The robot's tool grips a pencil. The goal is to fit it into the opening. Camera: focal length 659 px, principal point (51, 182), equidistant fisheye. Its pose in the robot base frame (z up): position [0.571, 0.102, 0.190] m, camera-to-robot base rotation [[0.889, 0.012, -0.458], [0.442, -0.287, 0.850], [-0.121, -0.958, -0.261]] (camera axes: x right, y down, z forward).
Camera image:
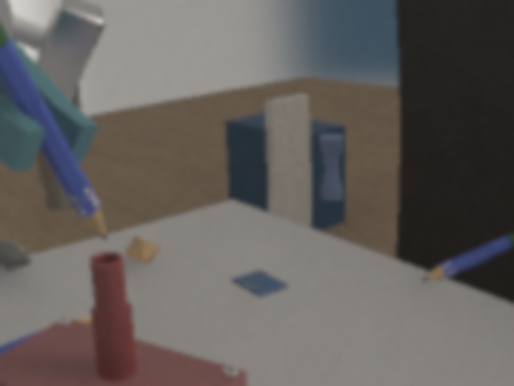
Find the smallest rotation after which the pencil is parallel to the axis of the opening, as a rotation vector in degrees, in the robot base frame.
[-23, 11, 0]
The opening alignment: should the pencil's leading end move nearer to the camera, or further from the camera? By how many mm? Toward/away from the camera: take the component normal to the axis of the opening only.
Hard to tell from this view: probably between 9.0 mm nearer and 5.0 mm further. A closer look or another angle would help.
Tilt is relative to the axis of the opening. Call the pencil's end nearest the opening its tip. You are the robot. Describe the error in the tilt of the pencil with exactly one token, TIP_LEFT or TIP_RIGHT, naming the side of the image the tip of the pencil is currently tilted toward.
TIP_RIGHT
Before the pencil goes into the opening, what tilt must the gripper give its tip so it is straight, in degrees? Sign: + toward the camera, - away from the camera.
+17°
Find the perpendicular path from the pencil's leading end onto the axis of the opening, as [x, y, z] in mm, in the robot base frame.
[-1.1, 0.5, 0.0]
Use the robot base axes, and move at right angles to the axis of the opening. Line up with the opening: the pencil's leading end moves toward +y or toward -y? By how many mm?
Can't tell exactly from this view: somewhere between 8.0 mm -y and 3.0 mm +y. I'd look again from closer, or from another side.
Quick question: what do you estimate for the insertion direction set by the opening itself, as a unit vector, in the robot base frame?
[0.00, 0.00, -1.00]
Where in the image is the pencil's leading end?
(106, 239)
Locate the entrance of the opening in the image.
(106, 258)
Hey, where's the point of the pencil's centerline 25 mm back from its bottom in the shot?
(81, 196)
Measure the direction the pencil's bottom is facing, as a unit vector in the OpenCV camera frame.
[0.44, 0.76, 0.48]
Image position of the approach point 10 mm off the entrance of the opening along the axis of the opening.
(104, 236)
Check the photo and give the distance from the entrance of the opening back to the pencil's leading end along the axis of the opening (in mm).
8.7
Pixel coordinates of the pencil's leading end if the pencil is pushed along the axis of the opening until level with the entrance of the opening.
(108, 258)
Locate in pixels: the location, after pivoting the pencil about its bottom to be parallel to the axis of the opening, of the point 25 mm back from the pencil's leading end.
(100, 183)
